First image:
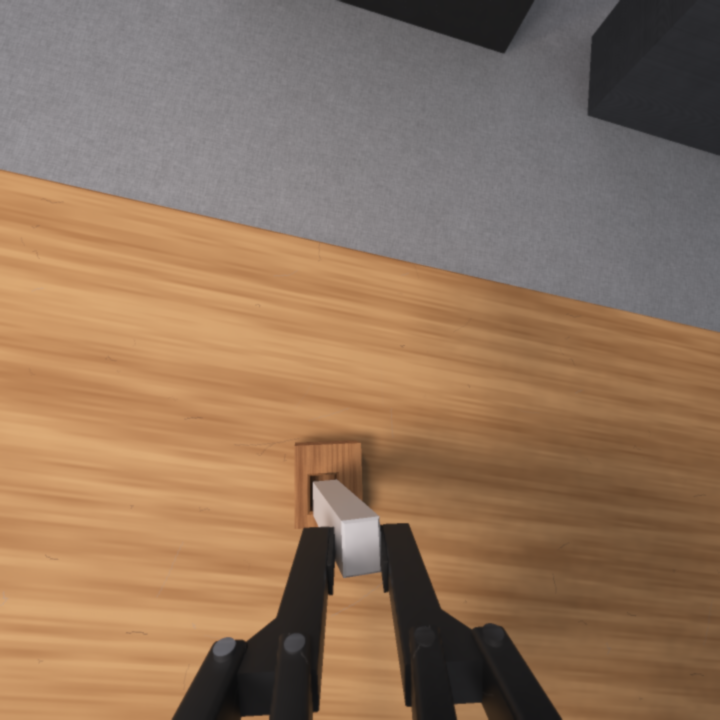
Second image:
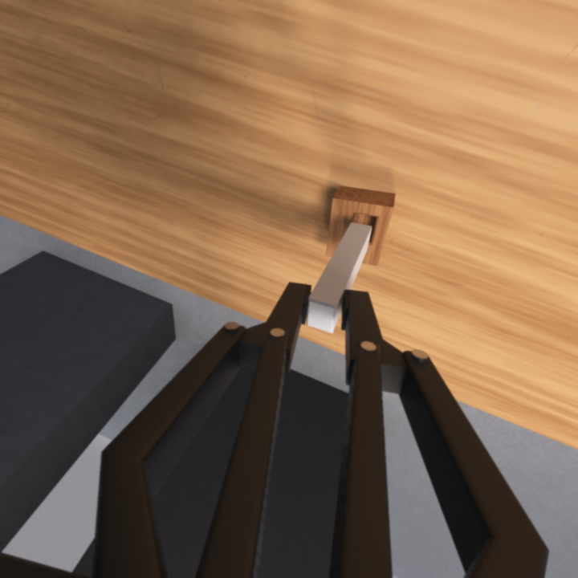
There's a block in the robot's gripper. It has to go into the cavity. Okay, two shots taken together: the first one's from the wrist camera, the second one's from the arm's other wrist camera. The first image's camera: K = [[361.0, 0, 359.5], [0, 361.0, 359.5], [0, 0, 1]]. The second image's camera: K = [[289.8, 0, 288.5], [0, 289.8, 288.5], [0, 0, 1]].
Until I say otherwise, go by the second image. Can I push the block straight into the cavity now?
No. Tilt the block's tail end 5° right, pivoting on its tip. Then slide it straight in.
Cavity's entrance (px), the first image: [323, 493]
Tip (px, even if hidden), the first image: [325, 497]
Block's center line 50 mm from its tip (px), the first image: [344, 523]
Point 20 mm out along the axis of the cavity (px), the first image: [326, 501]
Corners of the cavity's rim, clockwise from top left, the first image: [309, 476], [336, 474], [337, 510], [310, 512]
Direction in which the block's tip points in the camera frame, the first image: [-0.25, 0.16, 0.96]
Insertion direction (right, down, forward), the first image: [-0.16, 0.15, 0.98]
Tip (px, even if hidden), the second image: [359, 235]
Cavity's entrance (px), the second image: [362, 229]
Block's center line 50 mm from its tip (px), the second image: [337, 281]
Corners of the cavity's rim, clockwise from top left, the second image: [353, 213], [376, 217], [370, 243], [348, 239]
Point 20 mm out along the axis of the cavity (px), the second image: [357, 244]
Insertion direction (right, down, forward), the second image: [0.32, -0.61, 0.73]
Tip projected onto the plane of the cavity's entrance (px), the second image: [361, 228]
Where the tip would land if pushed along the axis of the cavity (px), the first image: [324, 493]
